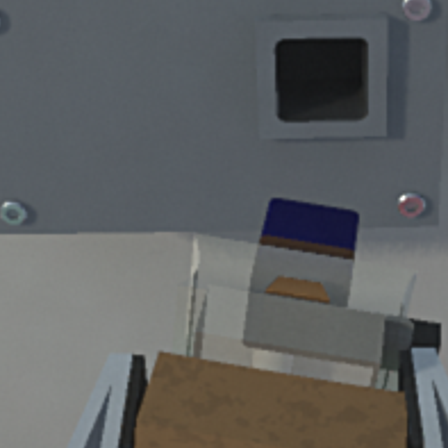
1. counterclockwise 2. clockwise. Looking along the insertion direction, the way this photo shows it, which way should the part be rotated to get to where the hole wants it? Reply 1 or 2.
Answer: 1
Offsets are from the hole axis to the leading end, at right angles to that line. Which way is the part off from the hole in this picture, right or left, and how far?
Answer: Left, 3.5 mm
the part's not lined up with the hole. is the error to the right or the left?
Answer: to the left
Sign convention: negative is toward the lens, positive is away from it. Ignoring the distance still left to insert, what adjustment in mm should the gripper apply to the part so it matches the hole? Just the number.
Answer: -13.7
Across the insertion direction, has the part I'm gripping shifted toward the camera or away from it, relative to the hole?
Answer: It has shifted away from the camera.
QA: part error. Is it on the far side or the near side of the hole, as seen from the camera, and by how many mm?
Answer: Far side, 13.7 mm
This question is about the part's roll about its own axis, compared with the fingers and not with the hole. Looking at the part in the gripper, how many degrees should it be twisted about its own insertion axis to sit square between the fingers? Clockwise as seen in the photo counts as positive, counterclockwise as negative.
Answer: -8.1°
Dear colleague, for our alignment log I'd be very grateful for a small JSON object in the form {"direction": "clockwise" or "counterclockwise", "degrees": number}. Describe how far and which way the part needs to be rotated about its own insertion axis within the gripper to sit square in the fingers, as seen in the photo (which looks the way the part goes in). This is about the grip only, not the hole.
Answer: {"direction": "counterclockwise", "degrees": 8.1}
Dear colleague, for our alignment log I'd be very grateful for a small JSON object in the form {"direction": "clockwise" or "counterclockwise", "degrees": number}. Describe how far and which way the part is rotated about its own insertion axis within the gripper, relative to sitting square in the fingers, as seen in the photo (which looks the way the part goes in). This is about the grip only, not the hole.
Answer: {"direction": "clockwise", "degrees": 8.1}
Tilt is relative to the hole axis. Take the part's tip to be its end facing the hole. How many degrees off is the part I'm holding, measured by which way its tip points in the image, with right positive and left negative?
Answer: 7.2°
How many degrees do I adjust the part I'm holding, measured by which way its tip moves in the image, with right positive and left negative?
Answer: -7.2°
